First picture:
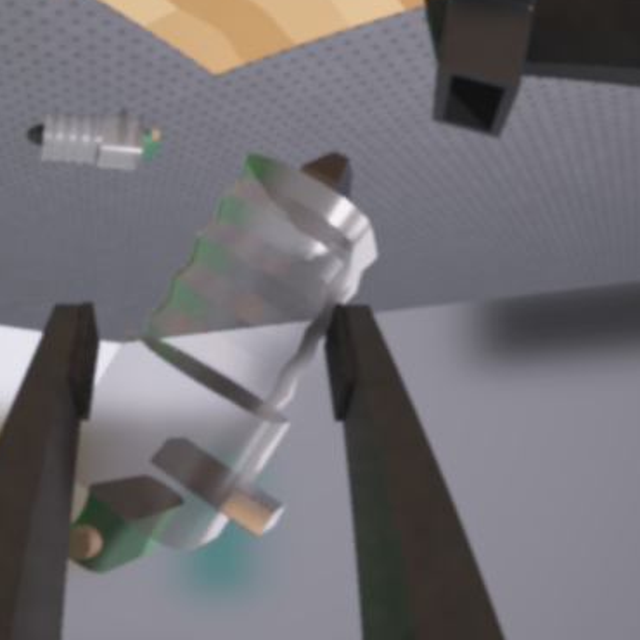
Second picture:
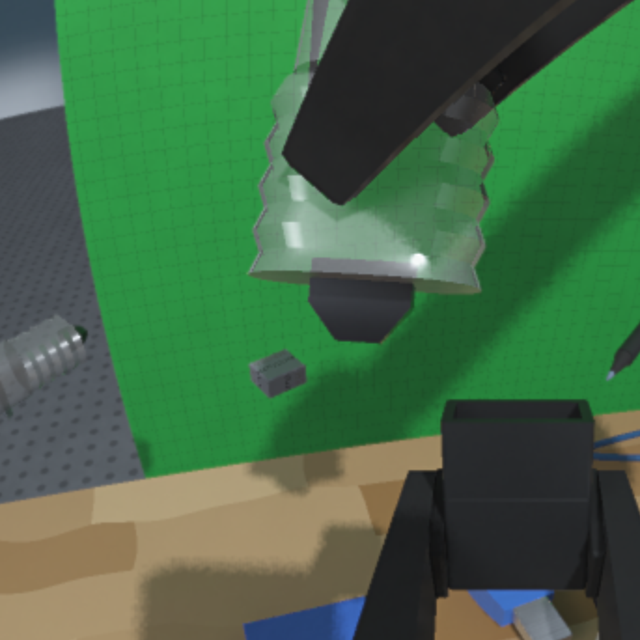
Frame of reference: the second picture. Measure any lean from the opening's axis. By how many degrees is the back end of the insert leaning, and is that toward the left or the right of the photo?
7°, toward the right.
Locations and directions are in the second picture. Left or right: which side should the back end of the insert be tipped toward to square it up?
Left
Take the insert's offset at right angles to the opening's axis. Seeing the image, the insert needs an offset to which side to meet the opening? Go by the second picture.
The right
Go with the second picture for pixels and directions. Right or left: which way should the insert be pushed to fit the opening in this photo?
It should be pushed to the right.
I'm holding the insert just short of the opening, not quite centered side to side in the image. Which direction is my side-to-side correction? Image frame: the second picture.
Rightward.
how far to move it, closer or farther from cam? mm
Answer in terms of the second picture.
closer, 20 mm
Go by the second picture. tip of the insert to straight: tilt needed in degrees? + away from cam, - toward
+14°
